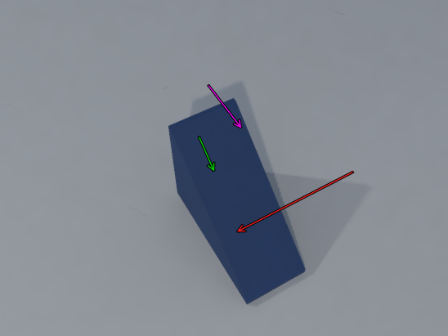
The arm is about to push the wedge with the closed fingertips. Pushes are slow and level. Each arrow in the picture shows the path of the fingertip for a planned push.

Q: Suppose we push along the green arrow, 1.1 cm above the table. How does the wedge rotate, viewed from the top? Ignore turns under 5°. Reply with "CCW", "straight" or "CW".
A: straight
